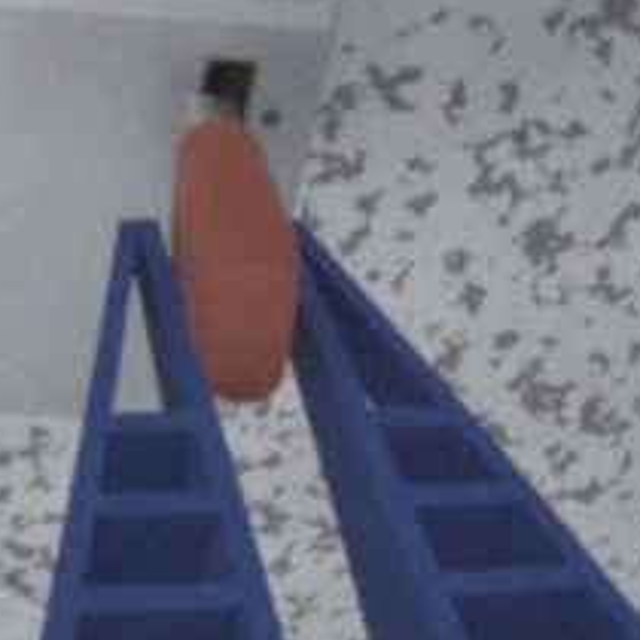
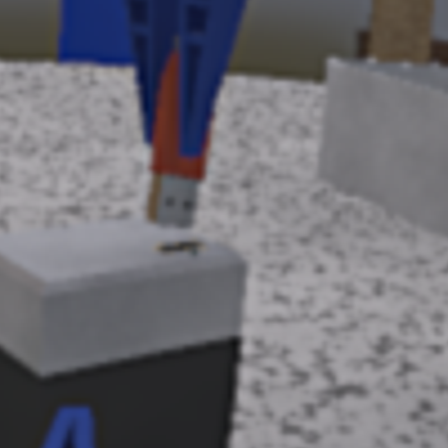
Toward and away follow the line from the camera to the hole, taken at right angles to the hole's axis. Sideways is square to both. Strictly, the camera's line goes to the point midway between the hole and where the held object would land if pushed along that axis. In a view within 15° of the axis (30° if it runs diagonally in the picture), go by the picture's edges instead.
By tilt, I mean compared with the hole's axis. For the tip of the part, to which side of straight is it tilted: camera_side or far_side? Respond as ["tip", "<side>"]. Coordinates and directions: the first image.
["tip", "far_side"]

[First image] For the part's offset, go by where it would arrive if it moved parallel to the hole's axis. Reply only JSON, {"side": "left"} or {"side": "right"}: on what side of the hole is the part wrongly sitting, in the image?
{"side": "left"}

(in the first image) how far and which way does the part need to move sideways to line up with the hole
3 mm right

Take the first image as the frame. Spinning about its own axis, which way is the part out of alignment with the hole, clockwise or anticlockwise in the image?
It's out anticlockwise.
